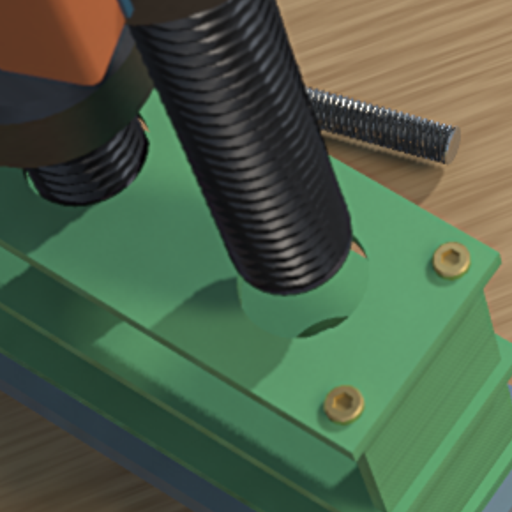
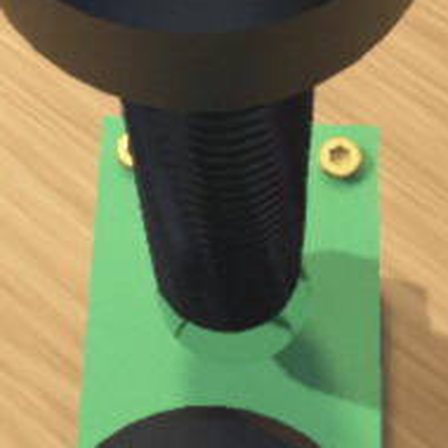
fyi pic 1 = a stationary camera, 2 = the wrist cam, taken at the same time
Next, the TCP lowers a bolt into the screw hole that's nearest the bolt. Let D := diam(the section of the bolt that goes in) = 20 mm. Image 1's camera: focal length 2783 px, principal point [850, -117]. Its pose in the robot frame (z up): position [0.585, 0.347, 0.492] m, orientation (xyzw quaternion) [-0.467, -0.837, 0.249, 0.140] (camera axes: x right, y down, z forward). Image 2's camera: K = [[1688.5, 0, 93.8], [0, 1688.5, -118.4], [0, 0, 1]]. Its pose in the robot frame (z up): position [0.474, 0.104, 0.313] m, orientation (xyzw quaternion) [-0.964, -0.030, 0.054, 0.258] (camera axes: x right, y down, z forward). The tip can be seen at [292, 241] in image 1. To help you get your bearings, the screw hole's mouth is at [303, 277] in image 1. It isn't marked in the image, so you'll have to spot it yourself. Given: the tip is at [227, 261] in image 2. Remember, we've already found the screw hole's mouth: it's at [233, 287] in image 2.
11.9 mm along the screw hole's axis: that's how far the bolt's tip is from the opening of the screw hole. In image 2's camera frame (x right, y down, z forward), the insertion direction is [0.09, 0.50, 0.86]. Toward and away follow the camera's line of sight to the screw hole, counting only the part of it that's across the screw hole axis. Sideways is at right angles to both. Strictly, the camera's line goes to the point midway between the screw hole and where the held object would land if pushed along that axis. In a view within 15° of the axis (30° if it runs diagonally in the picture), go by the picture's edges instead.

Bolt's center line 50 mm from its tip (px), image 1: [231, 86]
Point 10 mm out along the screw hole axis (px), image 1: [292, 250]
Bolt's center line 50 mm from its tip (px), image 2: [218, 120]
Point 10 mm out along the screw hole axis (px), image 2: [232, 265]
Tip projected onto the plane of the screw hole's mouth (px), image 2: [229, 288]
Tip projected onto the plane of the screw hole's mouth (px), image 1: [304, 274]
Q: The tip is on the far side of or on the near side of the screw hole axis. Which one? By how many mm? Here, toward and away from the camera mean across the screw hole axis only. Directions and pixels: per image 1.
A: Far side, 0.4 mm
